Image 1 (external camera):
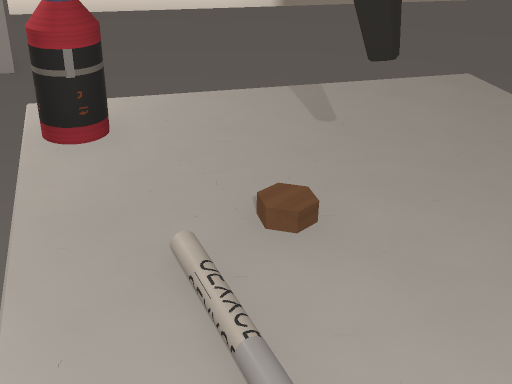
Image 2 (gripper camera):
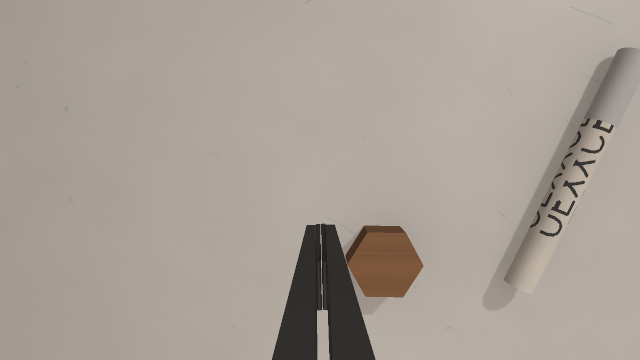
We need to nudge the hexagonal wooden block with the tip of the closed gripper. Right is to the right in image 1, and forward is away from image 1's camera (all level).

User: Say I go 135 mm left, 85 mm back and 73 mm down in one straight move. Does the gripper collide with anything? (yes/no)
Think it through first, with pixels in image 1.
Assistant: Path of the gripper's tip: (383, 60) to (136, 237)
Height above the table: 108 mm to 35 mm
Nothing is in the way.
Answer: no
